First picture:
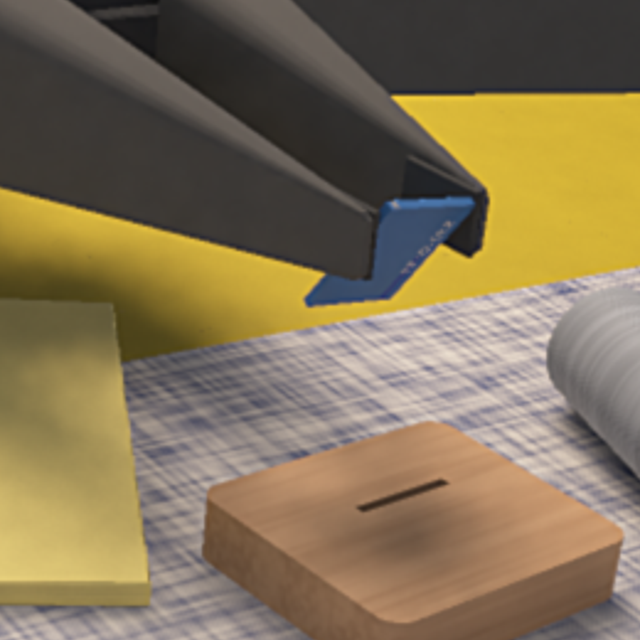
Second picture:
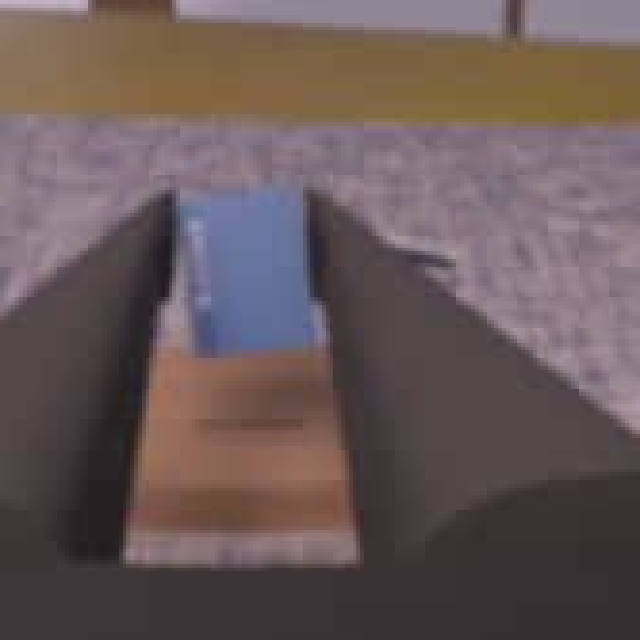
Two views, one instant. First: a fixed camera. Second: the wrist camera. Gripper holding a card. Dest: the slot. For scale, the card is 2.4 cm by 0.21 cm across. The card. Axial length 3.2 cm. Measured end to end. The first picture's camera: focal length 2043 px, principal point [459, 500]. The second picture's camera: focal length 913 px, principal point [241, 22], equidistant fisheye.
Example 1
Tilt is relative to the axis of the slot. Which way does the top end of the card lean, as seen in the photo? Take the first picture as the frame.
Right
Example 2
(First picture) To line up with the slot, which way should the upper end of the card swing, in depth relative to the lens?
Away from the lens
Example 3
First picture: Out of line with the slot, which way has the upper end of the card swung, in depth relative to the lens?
Toward the lens
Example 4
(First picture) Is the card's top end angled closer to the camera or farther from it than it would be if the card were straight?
It's angled closer to the camera.
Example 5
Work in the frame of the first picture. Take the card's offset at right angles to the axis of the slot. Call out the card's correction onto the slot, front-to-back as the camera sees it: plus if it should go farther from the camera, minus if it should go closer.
-16.5 mm
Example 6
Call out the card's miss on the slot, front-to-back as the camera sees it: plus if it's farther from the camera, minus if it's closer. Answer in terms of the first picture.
+16.5 mm
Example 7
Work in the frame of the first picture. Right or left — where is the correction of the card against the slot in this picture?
Right
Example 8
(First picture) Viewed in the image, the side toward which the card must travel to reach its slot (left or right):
Right
